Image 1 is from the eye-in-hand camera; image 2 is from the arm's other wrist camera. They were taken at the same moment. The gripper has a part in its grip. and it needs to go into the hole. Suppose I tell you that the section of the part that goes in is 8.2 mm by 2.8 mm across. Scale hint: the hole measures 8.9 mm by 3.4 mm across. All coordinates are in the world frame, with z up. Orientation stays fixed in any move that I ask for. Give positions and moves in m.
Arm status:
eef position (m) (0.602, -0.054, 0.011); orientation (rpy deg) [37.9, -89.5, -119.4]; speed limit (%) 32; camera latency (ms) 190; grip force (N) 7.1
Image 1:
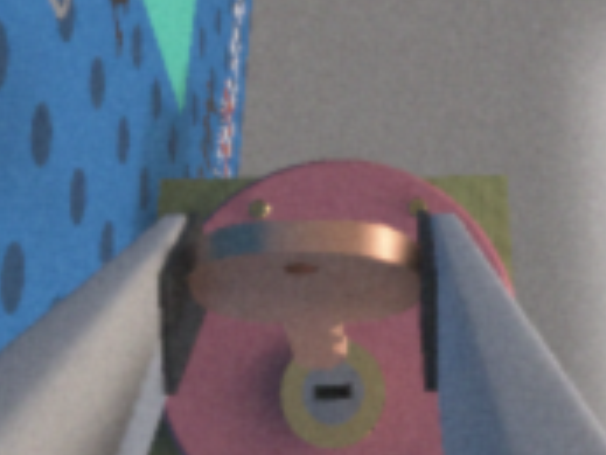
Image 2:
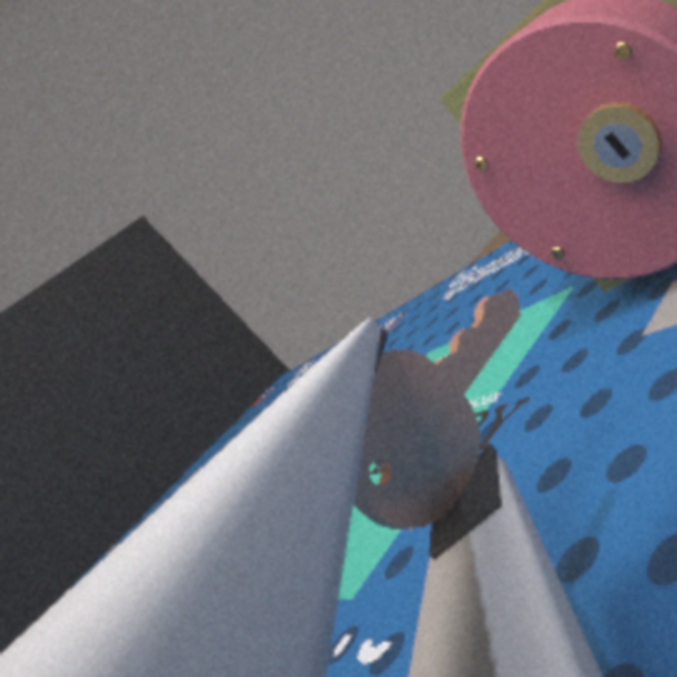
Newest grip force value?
7.1 N

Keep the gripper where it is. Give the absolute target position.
(0.602, -0.054, 0.011)
